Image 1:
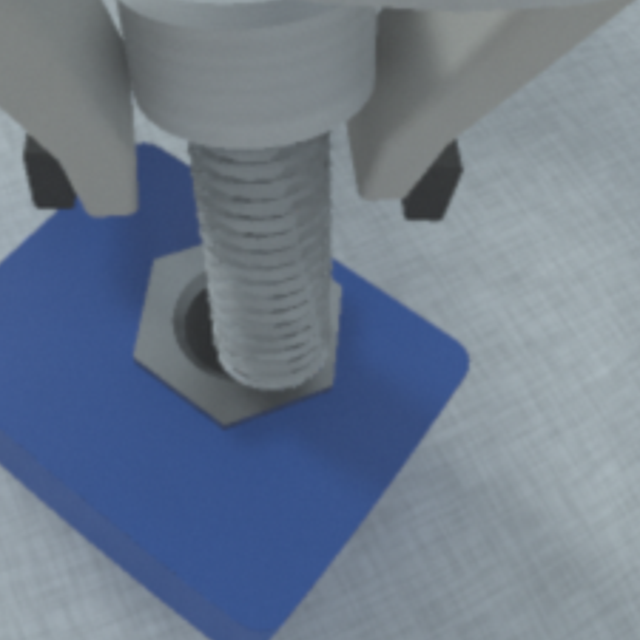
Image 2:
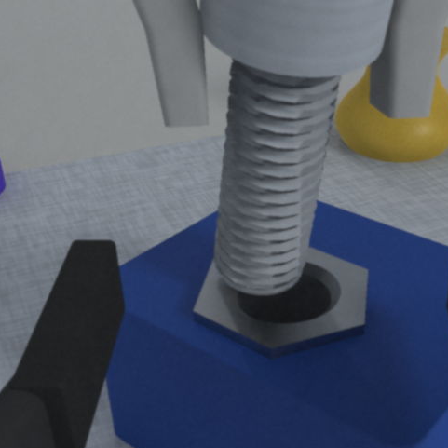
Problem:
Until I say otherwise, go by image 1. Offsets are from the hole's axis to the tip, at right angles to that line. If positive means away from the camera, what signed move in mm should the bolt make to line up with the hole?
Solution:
+5 mm
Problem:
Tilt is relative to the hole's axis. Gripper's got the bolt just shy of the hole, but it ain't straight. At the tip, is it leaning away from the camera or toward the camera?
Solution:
Toward
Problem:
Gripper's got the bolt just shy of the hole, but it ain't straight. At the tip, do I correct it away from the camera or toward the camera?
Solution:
Away
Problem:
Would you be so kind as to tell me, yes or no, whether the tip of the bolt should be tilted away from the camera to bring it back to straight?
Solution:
Yes
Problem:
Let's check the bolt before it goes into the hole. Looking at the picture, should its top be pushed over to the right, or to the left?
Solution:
Right
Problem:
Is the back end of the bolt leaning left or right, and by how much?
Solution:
Left, 9°
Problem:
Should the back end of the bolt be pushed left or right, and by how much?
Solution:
Right, 9°
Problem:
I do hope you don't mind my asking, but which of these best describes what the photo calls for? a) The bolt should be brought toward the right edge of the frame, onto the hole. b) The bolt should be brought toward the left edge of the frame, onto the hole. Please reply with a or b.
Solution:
b
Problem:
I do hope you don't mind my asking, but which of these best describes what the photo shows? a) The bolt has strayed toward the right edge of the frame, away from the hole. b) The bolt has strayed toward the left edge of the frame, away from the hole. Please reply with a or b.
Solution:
a
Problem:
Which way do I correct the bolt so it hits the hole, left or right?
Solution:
left
